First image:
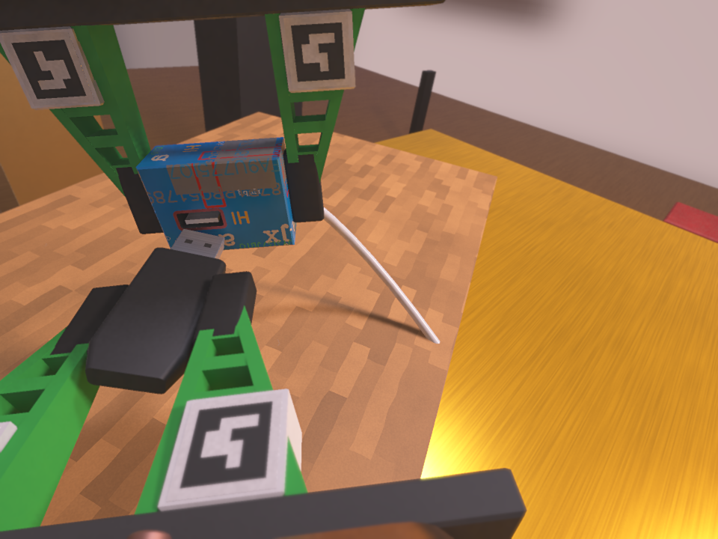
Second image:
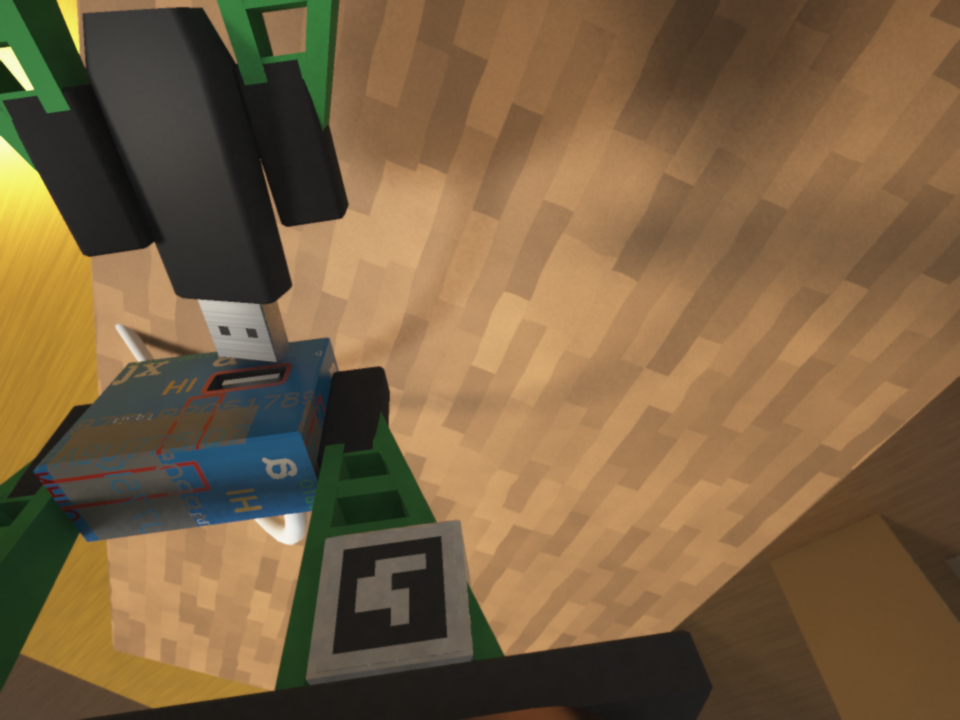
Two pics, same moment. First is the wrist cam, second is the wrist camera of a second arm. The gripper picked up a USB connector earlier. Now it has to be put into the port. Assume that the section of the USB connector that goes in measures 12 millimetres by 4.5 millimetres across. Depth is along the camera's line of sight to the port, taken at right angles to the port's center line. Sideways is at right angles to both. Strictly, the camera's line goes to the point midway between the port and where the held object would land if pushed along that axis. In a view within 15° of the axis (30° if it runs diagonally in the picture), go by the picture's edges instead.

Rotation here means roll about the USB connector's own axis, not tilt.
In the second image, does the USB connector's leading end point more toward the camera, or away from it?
Away
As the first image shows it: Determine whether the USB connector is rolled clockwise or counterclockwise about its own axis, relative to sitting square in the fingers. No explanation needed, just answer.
Clockwise
